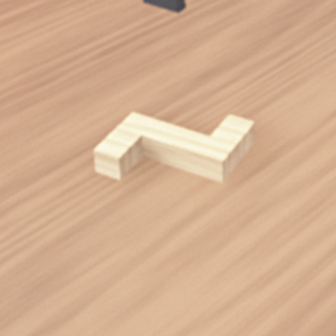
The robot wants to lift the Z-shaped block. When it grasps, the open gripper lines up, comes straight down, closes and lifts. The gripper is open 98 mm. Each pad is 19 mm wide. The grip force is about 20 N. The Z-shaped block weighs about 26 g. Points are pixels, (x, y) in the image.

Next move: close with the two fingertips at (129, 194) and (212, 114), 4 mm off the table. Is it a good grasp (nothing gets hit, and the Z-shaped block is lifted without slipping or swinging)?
Yes.
